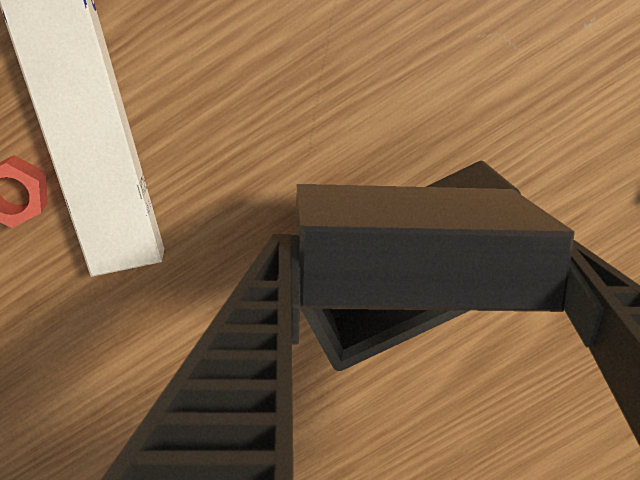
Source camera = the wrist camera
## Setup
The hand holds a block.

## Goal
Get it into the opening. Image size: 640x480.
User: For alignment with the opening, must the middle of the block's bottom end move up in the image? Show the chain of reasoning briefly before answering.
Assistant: Leading end at (402, 218), opening at (423, 282)
Gap along the axis ≈ 6.5 mm
Pushed straight in, it lands at (397, 210)
Its miss has a component of 74.2 px up in the image
Scale that way ≈ 3.39 px/mm
Offset = 74.2 / 3.39 = 21.9 mm
=> No
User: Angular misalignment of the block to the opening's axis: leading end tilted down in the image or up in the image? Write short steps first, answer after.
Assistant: Leading end at (402, 218)
30 mm back along its center line: (424, 253)
If it were straight, that would be at (434, 266)
The difference has a component of 13.3 px up in the image
At about 4.2 px/mm, that's 13.3 / 4.2 = 3.2 mm
Its rear end leans asin(3.2 / 30) = 6° that way, so its leading end points down in the image
=> Down
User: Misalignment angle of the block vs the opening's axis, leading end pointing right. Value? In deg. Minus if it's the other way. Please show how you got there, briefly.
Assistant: Leading end at (402, 218)
30 mm back along its center line: (424, 253)
If it were straight, that would be at (434, 266)
The difference has a component of 9.8 px left
At about 4.46 px/mm, that's 9.8 / 4.46 = 2.2 mm
Its rear end leans asin(2.2 / 30) = 4° that way, so its leading end points right
=> 4
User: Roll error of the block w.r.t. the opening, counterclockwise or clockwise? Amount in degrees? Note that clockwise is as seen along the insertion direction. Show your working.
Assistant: Across its leading end, its midline runs from (299, 216) to (504, 221)
Matched to the opening, that would run from (309, 262) to (498, 174)
So it's rolled about 27° clockwise
=> Clockwise, 27 degrees
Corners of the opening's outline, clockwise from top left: (315, 299), (506, 208), (528, 266), (344, 353)
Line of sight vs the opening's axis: 30 degrees
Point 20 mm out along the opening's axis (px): (443, 316)
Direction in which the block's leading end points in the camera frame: [-0.06, -0.28, 0.96]
